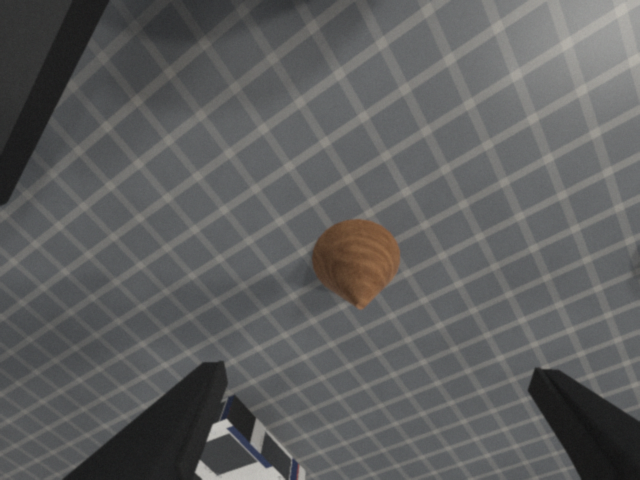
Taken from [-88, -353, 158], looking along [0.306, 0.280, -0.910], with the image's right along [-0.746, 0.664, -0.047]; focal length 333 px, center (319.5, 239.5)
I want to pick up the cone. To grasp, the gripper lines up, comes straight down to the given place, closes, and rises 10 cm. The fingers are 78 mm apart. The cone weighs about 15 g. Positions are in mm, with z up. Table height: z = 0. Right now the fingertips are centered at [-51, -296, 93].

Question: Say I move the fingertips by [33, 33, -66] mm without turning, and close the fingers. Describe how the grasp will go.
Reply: The fingers miss it, and close on air.
